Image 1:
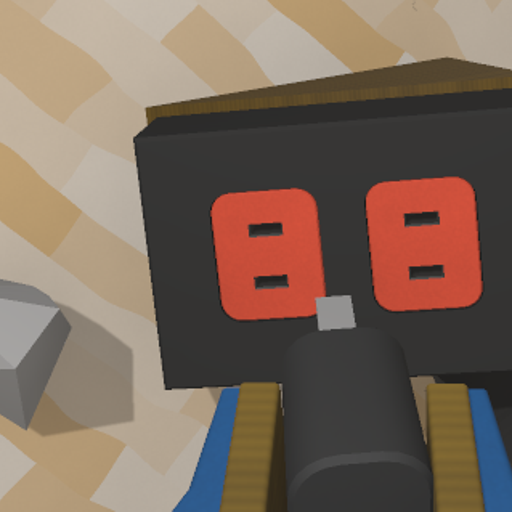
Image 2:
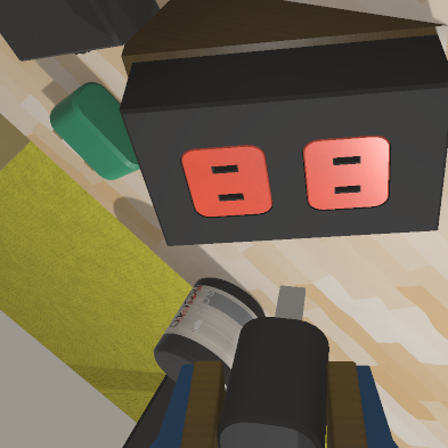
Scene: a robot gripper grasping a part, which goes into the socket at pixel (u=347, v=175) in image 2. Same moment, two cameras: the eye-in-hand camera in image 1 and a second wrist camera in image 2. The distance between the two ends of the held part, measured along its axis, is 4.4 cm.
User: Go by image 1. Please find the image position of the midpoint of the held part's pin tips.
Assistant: [333, 327]
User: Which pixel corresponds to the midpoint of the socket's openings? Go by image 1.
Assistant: [268, 256]
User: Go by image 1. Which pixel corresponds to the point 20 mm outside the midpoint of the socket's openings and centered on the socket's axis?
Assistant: [256, 292]
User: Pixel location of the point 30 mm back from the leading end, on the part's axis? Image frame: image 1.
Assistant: [352, 462]
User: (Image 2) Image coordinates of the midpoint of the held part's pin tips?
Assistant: [293, 306]
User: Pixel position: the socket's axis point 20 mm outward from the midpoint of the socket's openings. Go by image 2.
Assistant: [354, 229]
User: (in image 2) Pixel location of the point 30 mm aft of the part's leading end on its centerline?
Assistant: [278, 411]
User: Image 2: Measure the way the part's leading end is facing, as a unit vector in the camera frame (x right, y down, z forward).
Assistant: [0.18, -0.45, 0.87]
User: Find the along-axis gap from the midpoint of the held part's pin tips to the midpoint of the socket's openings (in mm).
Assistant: 41.6 mm
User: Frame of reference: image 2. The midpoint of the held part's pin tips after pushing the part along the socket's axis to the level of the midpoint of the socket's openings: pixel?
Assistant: [288, 183]
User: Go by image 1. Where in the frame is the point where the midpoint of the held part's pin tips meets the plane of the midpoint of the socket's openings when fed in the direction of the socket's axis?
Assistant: [343, 243]
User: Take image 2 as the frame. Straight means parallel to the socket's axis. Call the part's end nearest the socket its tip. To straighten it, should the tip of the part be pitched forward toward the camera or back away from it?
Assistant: The tip should be pitched forward toward the camera.
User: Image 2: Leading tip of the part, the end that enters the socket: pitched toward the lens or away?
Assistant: Away
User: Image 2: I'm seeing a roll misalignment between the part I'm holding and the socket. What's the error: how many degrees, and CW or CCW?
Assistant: 4° CW
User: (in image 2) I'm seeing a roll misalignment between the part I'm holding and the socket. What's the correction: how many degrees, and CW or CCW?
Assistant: 4° CCW
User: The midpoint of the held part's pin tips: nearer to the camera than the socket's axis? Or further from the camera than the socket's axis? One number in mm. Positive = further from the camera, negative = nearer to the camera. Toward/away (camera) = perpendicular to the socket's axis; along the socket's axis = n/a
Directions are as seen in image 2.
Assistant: 1.8
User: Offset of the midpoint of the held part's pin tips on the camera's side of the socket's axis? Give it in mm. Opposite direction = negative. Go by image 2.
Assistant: -1.8
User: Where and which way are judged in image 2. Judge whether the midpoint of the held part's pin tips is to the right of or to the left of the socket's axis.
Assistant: left
